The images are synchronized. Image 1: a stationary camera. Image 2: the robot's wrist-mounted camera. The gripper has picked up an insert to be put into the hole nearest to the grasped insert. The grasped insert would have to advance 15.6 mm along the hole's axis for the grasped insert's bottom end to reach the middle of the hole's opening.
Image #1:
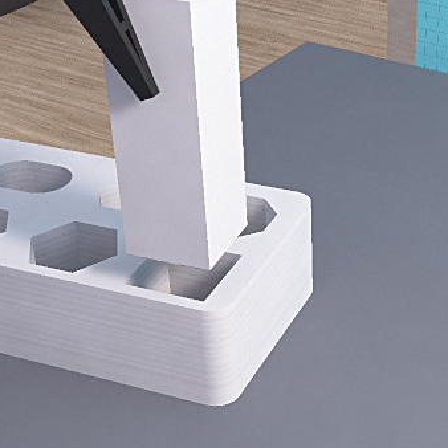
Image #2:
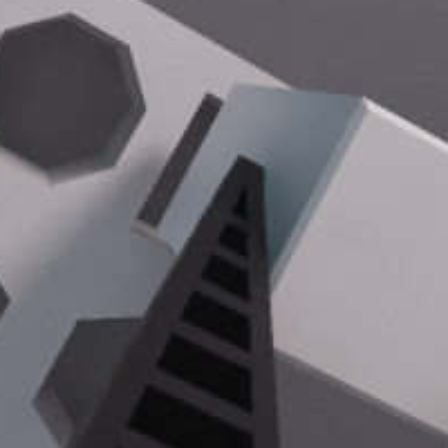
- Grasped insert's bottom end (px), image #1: (188, 241)
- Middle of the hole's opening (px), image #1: (183, 269)
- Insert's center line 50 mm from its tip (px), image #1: (178, 128)
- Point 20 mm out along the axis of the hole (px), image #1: (180, 227)
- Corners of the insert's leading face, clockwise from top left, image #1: (169, 214), (243, 228), (208, 270), (131, 255)
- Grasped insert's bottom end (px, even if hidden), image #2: (265, 191)
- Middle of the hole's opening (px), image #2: (236, 196)
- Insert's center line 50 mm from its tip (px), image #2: (317, 220)
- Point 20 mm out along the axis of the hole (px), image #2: (250, 206)
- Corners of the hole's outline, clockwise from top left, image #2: (207, 91), (338, 166), (264, 301), (129, 228)
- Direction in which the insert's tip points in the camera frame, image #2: [-0.21, -0.01, 0.98]
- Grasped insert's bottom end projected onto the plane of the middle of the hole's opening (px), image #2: (253, 184)
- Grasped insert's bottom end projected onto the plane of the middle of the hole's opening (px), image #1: (190, 274)
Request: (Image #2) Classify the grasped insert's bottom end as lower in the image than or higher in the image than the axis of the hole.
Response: Higher
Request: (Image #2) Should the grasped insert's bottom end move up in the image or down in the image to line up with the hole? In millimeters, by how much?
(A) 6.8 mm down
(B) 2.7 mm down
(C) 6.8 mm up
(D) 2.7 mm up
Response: B
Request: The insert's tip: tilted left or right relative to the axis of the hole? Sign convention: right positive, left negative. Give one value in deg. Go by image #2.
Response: 0
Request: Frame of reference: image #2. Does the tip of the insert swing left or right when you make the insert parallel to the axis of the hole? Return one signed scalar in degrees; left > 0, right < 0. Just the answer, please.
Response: 0
